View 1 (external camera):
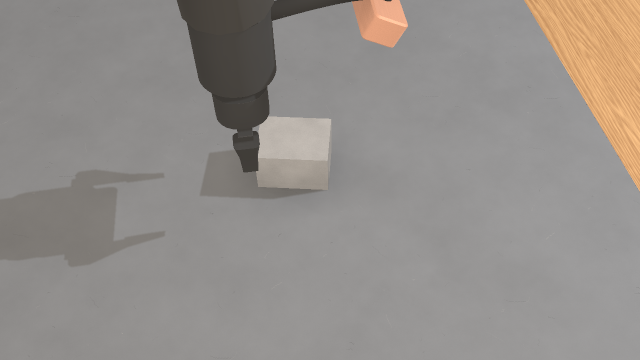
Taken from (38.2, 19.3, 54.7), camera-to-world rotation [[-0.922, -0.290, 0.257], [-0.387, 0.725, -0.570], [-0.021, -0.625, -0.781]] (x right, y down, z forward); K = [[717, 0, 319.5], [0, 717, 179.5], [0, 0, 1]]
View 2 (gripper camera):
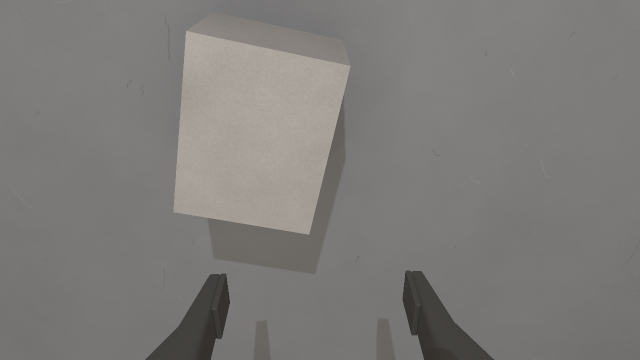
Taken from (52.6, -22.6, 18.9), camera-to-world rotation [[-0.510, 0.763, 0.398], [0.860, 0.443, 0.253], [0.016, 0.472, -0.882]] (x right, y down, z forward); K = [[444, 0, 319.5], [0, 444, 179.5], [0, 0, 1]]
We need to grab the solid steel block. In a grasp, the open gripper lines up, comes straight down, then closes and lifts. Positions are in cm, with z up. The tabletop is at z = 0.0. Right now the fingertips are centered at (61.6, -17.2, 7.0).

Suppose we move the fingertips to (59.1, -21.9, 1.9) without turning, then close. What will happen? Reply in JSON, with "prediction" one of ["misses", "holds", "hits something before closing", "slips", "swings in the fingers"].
{"prediction": "hits something before closing"}

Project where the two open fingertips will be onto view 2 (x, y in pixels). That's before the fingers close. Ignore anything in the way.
(168, 114) and (321, 112)

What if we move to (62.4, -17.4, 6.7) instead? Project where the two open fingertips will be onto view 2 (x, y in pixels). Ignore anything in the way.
(214, 295) and (384, 292)

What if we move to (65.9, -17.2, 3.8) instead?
(198, 303) and (334, 301)
